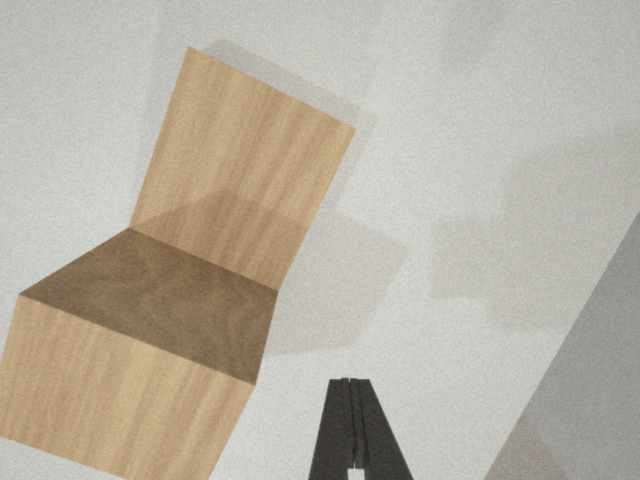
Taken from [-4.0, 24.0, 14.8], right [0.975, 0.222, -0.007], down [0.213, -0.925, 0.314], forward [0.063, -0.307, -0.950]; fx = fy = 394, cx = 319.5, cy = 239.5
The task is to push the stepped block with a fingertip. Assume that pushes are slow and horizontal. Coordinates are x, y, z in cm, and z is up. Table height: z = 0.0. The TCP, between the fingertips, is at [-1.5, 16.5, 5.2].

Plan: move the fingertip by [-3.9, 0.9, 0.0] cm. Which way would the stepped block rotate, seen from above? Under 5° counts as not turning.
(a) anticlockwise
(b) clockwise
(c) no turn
a
